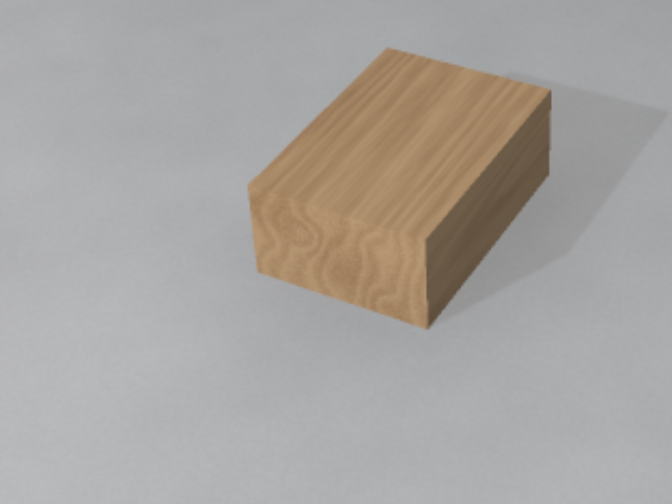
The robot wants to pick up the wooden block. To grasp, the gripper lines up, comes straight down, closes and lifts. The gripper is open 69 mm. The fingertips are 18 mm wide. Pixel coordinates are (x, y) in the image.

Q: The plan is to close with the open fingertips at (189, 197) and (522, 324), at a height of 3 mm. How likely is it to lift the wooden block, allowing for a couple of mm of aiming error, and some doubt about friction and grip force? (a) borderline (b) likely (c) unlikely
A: b
